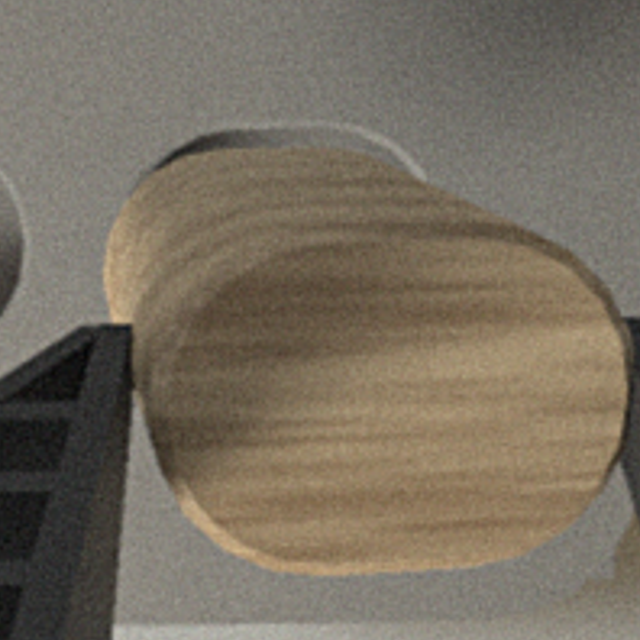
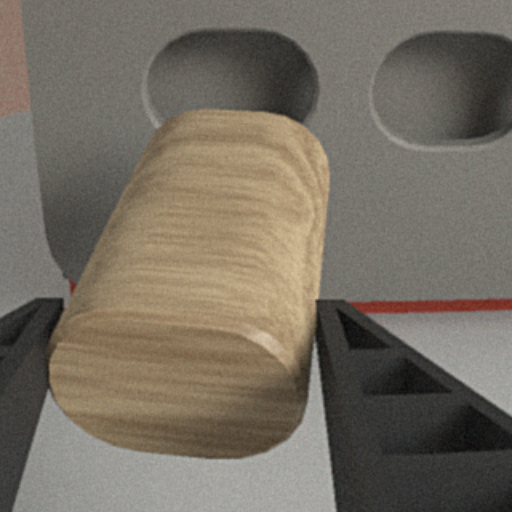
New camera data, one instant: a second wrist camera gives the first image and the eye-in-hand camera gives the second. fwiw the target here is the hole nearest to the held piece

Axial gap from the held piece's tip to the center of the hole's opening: 0.0354 m
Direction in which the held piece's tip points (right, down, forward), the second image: [0.13, -0.45, 0.88]
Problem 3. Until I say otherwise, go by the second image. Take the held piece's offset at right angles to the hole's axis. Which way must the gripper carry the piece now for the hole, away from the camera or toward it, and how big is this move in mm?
Toward the camera, 2.1 mm.
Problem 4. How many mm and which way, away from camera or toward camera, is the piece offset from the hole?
2.1 mm away from the camera.
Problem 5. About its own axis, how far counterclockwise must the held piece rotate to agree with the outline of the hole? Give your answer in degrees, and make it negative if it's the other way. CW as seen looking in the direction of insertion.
0
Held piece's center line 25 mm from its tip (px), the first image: (310, 307)
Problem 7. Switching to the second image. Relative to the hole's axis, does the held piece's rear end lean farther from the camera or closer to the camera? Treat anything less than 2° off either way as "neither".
neither
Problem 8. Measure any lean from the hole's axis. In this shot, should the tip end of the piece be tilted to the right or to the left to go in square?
It should be tilted to the left.
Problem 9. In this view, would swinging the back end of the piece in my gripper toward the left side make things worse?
Yes
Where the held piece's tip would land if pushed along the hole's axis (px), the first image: (268, 225)
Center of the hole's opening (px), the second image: (230, 91)
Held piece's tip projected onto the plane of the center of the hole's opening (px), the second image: (237, 99)
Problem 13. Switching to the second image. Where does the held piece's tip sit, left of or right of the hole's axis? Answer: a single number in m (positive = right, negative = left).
0.0017
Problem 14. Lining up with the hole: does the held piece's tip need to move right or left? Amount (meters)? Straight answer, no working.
0.0017 m left
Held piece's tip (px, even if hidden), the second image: (236, 169)
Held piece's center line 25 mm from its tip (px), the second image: (217, 235)
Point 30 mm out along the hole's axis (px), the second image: (228, 147)
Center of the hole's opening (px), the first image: (281, 241)
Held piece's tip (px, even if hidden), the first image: (273, 268)
